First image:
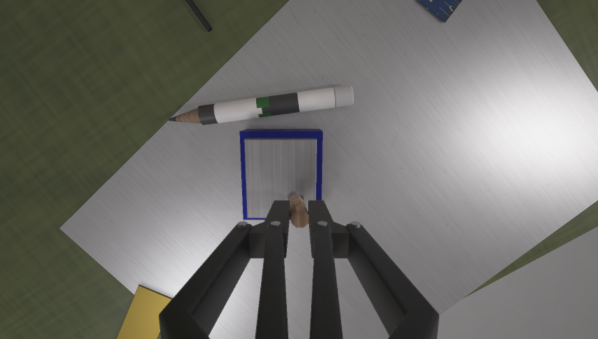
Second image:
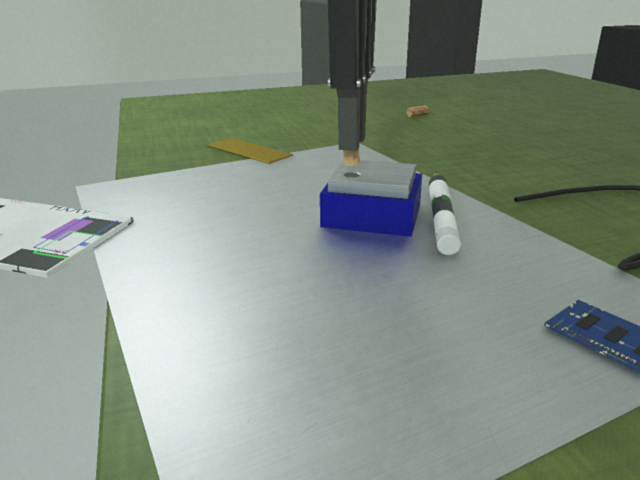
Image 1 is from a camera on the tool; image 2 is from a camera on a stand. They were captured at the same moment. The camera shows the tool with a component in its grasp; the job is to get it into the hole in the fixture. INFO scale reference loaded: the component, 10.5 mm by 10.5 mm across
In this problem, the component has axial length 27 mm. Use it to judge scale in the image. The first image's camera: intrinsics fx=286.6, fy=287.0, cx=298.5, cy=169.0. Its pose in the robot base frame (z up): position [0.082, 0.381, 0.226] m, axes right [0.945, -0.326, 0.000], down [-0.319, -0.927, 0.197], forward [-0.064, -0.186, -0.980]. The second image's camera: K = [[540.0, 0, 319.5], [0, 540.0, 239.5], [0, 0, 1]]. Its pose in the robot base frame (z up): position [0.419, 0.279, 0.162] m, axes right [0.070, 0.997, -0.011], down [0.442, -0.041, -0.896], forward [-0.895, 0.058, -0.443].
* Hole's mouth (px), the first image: (295, 199)
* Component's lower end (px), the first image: (295, 203)
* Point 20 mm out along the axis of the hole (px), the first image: (294, 209)
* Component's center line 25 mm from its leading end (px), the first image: (300, 218)
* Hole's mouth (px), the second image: (351, 174)
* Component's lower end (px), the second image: (351, 162)
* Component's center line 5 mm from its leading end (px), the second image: (351, 156)
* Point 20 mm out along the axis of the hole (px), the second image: (352, 147)
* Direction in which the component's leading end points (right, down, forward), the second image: [0.08, 0.84, 0.54]
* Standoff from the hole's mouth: 8.7 mm
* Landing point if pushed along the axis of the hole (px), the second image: (351, 174)
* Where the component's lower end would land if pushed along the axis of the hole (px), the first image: (295, 199)

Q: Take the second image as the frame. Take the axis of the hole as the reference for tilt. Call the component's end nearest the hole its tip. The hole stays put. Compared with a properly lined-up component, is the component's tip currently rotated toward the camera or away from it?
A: The tip is rotated 6.6° away from the camera.
